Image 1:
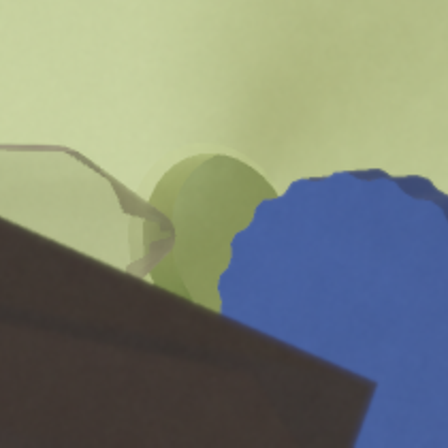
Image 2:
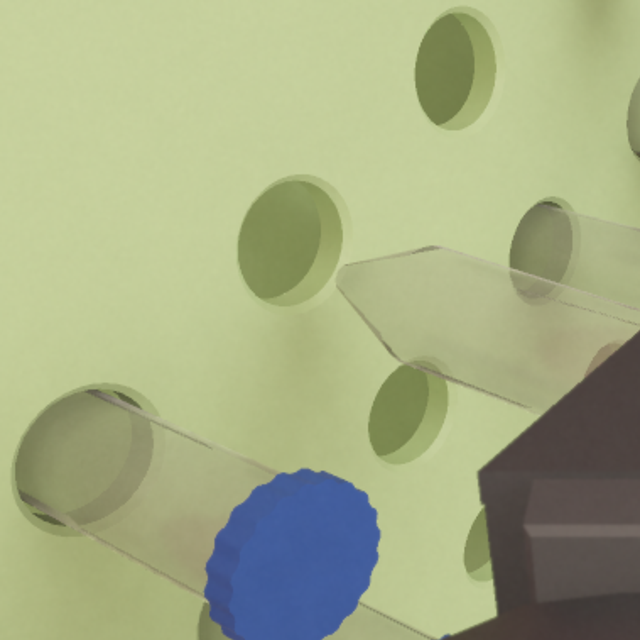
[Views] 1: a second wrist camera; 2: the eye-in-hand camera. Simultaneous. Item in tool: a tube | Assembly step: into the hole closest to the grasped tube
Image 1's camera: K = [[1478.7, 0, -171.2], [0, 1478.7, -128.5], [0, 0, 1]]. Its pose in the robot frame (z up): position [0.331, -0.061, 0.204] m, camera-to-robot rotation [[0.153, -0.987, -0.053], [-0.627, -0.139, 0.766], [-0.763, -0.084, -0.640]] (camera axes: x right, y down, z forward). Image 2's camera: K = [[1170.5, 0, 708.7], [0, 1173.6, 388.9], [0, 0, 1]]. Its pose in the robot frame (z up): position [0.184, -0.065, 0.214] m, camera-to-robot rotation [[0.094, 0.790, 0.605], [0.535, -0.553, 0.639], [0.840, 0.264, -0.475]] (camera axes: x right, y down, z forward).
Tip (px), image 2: (347, 278)
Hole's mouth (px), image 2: (297, 245)
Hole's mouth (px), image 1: (210, 246)
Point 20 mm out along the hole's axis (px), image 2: (377, 270)
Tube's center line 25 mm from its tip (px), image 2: (455, 316)
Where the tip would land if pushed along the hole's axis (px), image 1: (221, 226)
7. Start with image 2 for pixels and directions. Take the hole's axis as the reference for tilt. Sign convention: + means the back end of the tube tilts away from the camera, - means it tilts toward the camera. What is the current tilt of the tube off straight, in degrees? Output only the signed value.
+2
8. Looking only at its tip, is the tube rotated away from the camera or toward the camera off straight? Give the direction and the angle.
Toward the camera, 2°
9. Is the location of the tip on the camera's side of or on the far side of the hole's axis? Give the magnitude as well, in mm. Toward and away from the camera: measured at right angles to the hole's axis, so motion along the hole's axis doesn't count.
1.2 mm to the far side
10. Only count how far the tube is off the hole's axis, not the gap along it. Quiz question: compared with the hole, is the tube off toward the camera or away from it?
Away from it
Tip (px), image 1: (157, 234)
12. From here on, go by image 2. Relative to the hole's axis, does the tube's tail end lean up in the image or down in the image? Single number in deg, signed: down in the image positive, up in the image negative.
1
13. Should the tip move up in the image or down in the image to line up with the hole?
Up
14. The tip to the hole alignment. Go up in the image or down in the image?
Up
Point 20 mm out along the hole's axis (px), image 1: (105, 260)
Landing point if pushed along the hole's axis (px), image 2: (298, 262)
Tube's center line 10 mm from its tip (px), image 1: (102, 237)
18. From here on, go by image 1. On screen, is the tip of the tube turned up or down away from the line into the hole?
down
